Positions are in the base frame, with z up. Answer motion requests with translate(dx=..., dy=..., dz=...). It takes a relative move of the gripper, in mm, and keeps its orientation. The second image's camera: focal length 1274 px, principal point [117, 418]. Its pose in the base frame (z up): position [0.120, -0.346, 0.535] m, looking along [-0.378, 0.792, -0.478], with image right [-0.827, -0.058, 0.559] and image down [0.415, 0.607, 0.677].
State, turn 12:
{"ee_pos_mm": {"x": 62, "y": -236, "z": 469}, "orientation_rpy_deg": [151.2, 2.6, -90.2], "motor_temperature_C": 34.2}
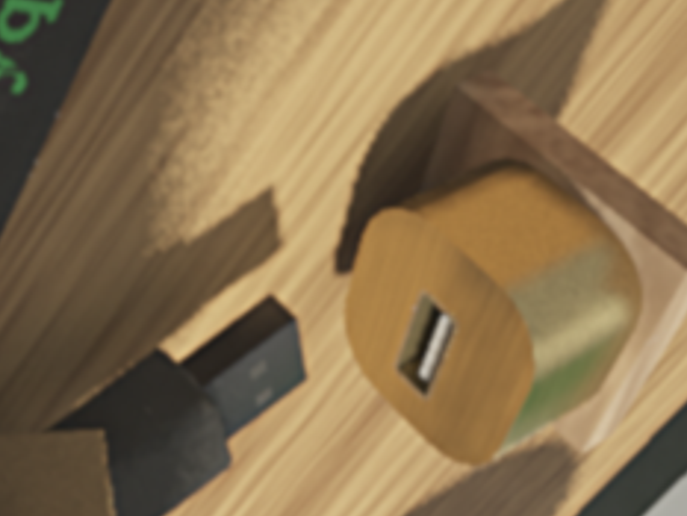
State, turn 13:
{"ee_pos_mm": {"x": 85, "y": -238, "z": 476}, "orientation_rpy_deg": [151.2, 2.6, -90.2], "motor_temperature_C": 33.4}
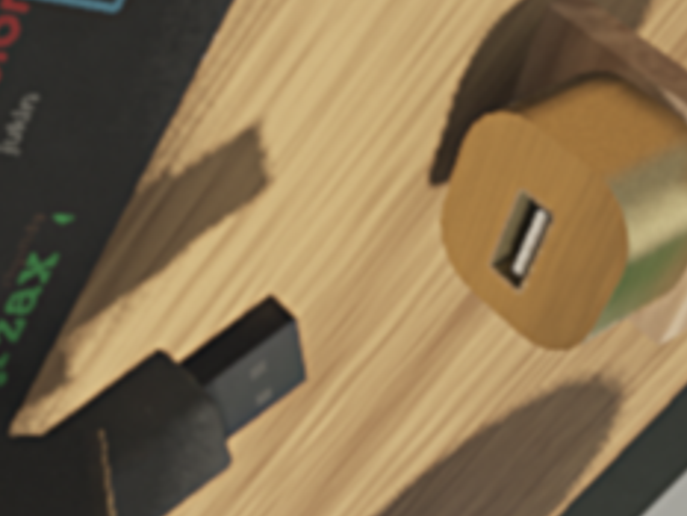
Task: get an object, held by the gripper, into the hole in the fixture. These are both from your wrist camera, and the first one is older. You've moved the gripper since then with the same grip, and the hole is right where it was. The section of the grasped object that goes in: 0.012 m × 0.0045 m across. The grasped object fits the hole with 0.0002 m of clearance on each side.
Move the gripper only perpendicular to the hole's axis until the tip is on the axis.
translate(dx=0, dy=6, dz=-1)
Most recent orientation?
[151.2, 2.6, -90.2]
